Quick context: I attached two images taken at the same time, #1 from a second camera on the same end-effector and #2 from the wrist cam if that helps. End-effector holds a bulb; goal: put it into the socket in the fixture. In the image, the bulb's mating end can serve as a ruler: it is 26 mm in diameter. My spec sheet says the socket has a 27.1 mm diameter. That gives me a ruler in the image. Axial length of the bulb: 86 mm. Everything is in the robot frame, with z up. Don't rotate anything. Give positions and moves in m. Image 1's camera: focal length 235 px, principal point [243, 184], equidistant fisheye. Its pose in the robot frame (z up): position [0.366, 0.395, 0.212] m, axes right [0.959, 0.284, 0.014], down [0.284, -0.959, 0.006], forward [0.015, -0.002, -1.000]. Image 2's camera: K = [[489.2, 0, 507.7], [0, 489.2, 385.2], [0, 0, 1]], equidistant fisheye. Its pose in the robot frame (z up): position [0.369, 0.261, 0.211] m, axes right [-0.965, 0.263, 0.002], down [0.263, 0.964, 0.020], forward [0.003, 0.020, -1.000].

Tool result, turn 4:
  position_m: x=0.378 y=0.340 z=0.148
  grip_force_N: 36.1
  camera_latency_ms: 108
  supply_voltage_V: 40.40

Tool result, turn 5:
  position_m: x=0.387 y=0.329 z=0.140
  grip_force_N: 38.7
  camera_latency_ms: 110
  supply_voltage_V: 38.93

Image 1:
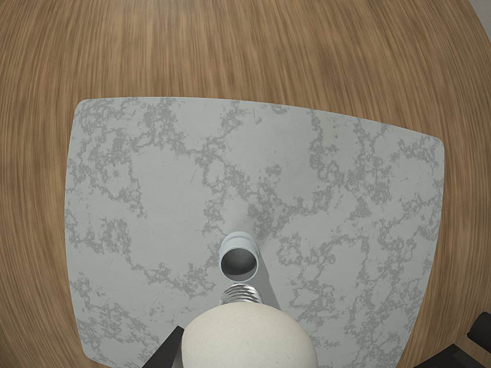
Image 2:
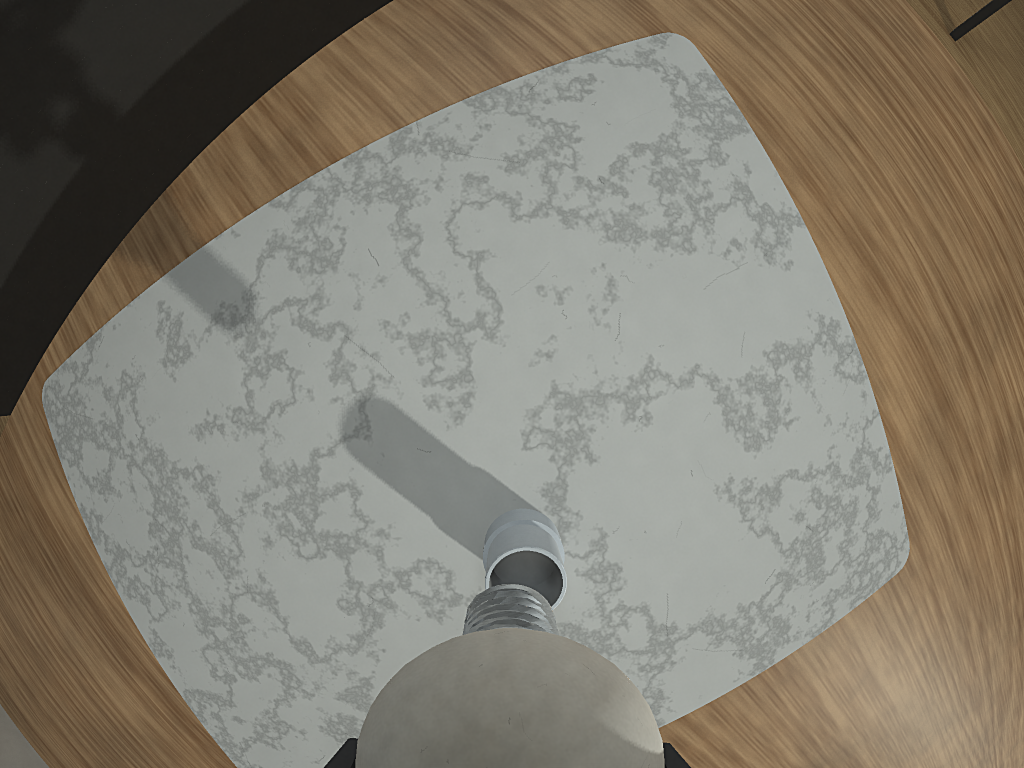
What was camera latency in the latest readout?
110 ms
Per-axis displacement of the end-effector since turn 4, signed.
x=0.009 y=-0.011 z=-0.008
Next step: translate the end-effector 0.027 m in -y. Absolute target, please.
x=0.387 y=0.302 z=0.140
